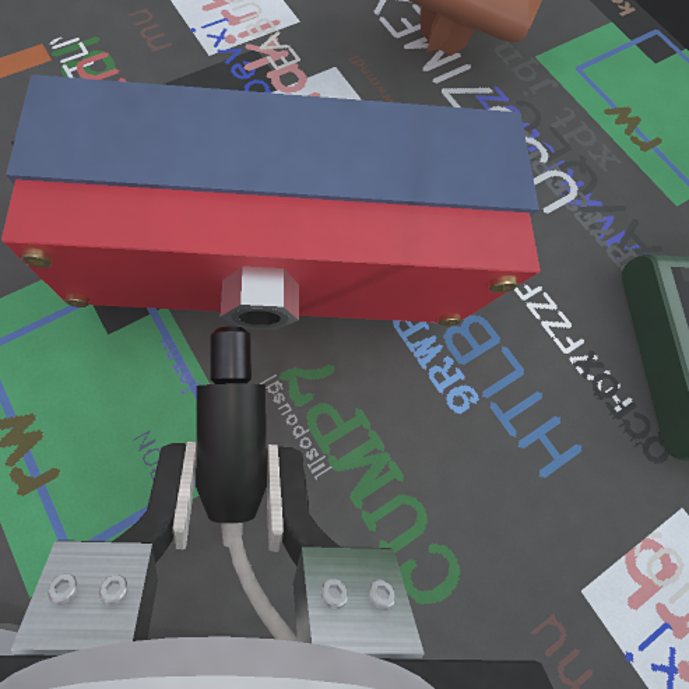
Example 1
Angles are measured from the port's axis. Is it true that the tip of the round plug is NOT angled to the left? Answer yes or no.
no
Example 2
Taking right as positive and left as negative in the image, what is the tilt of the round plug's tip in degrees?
-3°
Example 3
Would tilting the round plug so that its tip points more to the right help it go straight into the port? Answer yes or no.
yes
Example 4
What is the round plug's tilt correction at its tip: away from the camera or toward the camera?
The tip needs 8° away from the camera.
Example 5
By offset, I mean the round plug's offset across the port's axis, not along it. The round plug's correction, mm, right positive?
7.2 mm
